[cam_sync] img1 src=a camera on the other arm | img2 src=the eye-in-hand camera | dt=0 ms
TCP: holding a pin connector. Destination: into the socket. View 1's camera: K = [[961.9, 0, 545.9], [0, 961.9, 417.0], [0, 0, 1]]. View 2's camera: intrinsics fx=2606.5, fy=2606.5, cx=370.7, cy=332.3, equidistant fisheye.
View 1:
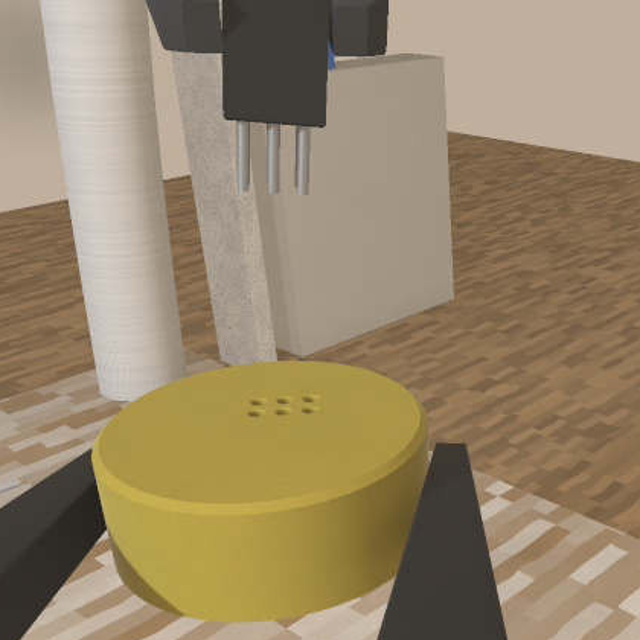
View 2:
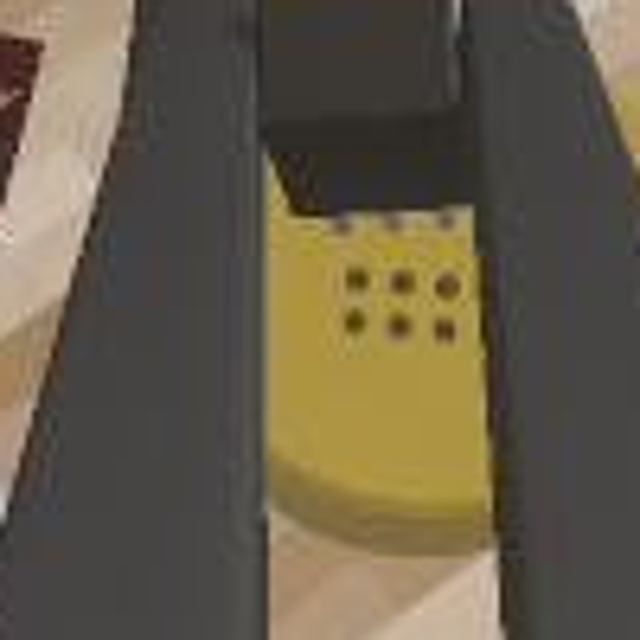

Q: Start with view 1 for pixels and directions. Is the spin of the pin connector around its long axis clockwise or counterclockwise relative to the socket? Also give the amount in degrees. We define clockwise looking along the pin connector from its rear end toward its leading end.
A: counterclockwise, 7°
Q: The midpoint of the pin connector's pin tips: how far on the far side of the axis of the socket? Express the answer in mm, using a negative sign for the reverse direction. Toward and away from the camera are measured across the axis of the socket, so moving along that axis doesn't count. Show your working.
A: View 1: leading end at [272, 188], socket at [284, 405]
View 2: leading end at [392, 198], socket at [400, 304]
Let g be the gap along the axis, d the offset away from view 1's camera, and s the offset to the right in view 1
s ≈ 1.6 mm
In view 1 it looks 26.9 mm out along the axis: 0.9 g + 0.43 d = 26.9
In view 2 it looks 6.9 mm out along the axis: 0.3 g - 0.95 d - 0.13 s = 6.9
Solving: g = 29.1 mm, d = 1.7 mm
Answer: 1.7
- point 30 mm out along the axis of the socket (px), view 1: [258, 184]
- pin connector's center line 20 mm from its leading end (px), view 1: [274, 15]
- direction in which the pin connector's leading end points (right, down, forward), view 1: [-0.13, 0.90, 0.41]
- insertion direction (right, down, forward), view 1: [-0.02, 0.89, 0.45]
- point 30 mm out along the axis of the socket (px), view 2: [416, 170]
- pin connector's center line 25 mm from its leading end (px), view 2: [356, 57]
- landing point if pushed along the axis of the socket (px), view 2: [379, 324]
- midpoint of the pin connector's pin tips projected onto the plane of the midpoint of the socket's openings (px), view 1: [295, 399]
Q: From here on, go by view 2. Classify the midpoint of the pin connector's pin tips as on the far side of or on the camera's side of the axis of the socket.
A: camera's side
